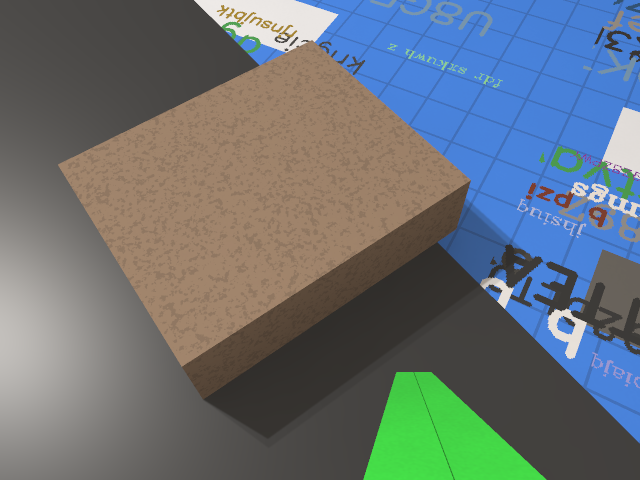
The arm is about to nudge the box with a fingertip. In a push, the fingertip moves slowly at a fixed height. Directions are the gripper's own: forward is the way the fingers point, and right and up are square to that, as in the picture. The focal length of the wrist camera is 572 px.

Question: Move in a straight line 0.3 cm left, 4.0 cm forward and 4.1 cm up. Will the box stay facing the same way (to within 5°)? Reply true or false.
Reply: false

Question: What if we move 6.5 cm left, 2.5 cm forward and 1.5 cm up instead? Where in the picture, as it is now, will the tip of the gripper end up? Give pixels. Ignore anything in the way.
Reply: (162, 302)

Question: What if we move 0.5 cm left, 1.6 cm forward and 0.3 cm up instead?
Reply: (386, 351)

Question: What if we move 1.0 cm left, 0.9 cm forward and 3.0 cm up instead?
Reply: (368, 258)

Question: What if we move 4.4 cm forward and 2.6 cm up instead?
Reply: (393, 243)

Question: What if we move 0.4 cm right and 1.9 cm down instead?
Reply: (428, 463)

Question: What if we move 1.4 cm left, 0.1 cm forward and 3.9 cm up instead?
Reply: (350, 224)
